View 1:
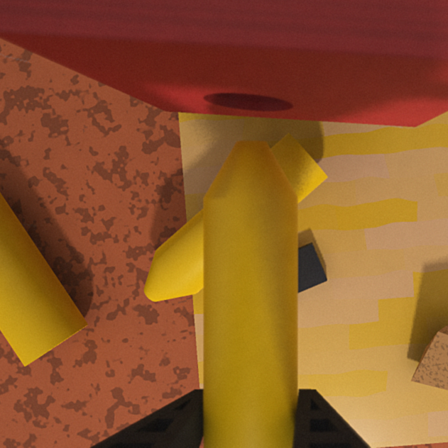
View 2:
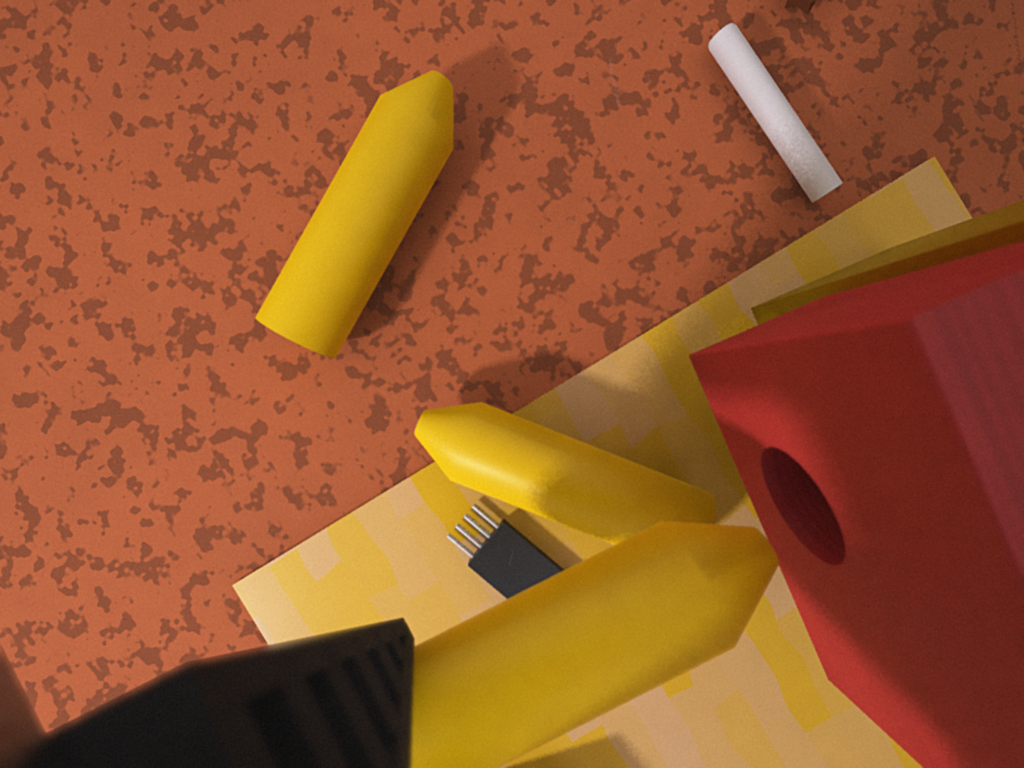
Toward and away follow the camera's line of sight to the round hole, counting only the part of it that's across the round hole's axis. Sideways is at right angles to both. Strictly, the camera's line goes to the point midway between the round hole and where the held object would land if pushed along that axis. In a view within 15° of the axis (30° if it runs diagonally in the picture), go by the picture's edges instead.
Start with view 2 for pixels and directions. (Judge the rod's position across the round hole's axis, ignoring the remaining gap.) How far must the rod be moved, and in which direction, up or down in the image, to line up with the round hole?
3.8 mm up
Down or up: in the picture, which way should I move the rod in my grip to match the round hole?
up
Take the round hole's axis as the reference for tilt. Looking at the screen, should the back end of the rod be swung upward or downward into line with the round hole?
upward
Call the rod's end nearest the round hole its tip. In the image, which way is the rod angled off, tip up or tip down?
Tip up
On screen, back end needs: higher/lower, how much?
Higher, 3.2°
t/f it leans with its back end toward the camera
false
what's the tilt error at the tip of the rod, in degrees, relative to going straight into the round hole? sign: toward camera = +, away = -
+1.7°
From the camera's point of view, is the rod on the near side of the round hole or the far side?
The near side.
